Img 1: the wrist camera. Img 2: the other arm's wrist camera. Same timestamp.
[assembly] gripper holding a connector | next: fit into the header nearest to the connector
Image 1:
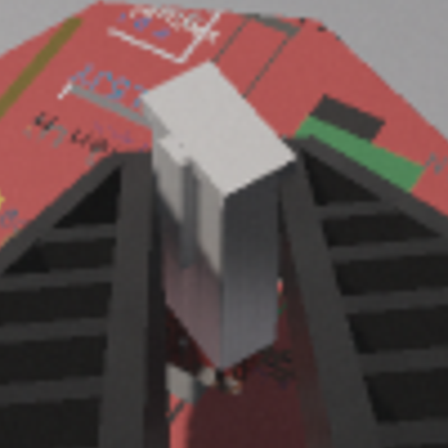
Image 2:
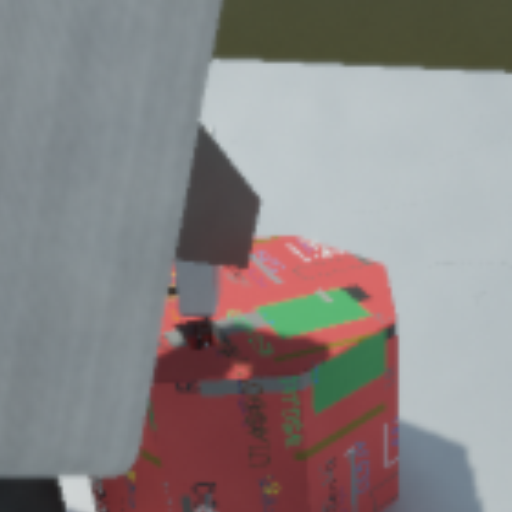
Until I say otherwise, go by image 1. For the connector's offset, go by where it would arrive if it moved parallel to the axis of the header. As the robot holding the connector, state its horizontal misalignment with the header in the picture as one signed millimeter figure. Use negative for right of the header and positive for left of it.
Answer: -2 mm

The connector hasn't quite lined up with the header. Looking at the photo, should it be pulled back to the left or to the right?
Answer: It should be pulled back to the left.

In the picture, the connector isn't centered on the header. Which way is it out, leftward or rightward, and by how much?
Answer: Rightward, 2 mm

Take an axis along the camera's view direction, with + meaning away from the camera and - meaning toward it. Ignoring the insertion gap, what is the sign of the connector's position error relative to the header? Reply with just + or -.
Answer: -

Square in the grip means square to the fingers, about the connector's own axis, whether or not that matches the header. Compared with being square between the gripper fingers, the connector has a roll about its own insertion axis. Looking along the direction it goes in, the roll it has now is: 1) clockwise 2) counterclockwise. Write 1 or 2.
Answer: 2

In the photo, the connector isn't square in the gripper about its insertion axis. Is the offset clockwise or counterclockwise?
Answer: Counterclockwise

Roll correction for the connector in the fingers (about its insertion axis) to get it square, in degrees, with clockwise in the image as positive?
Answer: 30°

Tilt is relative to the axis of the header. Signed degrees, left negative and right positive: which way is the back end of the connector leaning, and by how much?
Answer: +3°

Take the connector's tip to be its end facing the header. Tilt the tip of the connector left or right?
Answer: Right

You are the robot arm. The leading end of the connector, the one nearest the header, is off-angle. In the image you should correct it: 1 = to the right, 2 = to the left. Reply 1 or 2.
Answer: 1

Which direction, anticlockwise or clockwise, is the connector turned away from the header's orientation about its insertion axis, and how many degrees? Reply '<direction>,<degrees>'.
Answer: clockwise,25
